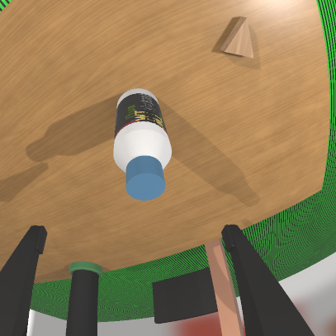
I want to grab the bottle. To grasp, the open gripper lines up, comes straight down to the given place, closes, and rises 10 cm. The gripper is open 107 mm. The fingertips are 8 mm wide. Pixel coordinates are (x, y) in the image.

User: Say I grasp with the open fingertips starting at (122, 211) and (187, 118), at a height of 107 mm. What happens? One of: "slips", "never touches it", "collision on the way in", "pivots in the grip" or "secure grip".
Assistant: secure grip
